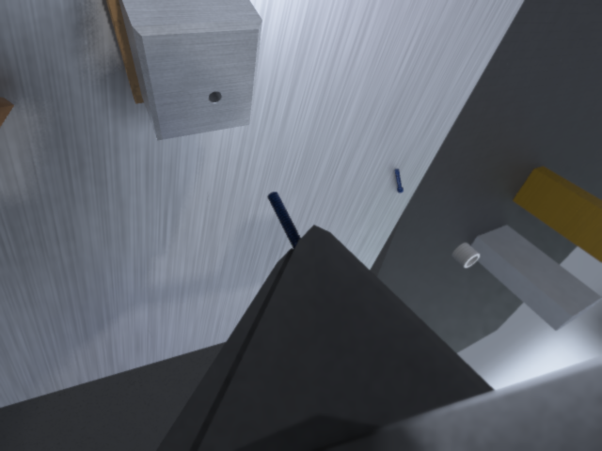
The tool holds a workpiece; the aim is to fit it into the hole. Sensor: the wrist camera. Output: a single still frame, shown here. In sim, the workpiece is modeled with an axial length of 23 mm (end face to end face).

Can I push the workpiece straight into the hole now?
Not yet. Move the workpiece 0.003 m left and 0.004 m farther from the camera. Then push it straight in.
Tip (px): (272, 194)
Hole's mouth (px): (215, 97)
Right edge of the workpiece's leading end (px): (277, 192)
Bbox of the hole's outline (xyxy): [208, 92, 221, 102]
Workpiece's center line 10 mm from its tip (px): (288, 226)
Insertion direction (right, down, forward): [-0.42, -0.82, 0.38]
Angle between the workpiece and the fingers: 31°
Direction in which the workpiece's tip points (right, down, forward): [-0.43, -0.81, 0.40]
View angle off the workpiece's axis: 60°
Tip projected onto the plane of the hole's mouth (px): (217, 83)
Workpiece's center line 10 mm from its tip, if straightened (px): (288, 227)
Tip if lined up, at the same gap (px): (267, 206)
